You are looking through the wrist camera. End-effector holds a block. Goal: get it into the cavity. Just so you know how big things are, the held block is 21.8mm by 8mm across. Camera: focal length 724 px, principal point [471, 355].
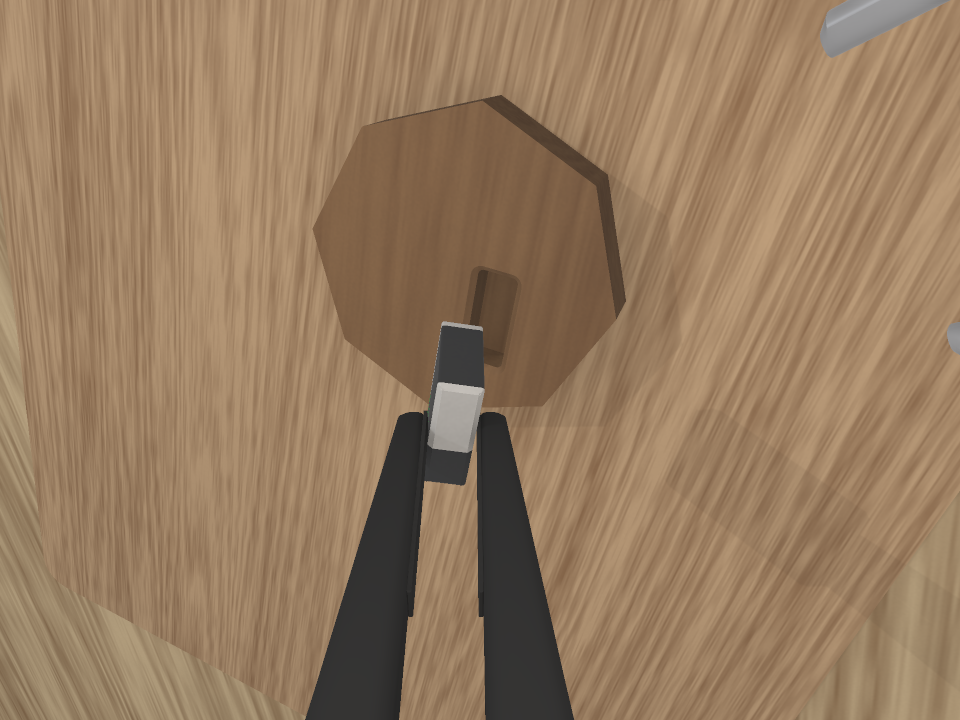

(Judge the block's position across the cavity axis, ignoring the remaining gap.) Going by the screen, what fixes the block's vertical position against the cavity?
Bring it lower
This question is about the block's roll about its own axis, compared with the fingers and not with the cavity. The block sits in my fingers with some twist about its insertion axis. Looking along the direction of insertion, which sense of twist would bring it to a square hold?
Counterclockwise
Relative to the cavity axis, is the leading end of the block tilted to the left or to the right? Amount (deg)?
21° left
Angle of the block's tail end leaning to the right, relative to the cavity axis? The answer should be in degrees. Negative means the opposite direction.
21
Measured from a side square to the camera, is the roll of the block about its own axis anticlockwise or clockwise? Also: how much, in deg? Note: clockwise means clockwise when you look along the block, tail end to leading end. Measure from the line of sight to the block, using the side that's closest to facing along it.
7° clockwise
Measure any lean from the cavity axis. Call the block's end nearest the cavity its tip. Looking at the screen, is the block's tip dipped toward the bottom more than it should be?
No
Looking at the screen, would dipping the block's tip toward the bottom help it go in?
Yes
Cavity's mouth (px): [488, 321]
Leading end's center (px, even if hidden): [454, 368]
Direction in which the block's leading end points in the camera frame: [0.00, -0.52, 0.85]
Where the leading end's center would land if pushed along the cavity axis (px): [498, 319]
